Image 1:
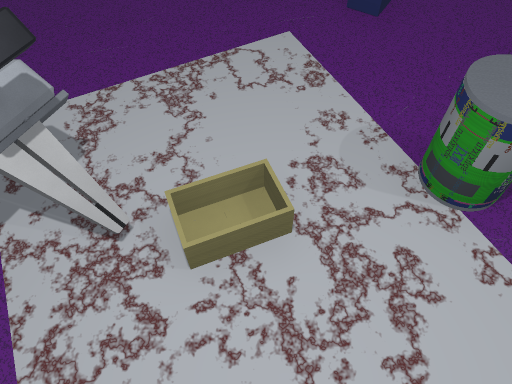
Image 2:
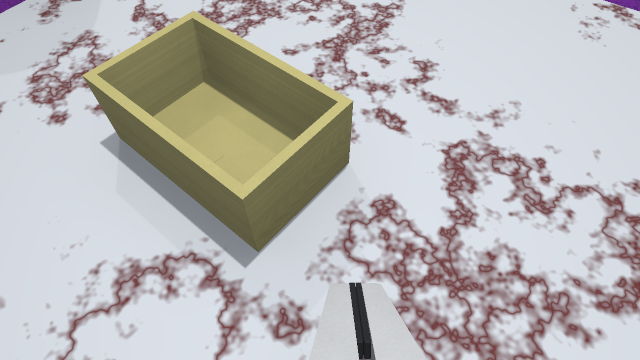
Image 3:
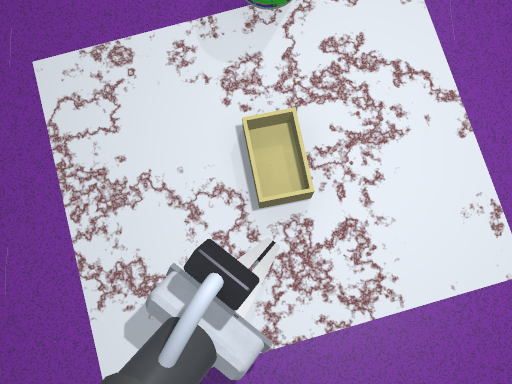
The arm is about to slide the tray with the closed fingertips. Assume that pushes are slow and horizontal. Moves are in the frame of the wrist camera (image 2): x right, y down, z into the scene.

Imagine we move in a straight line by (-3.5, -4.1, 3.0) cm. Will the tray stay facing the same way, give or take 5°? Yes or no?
Yes
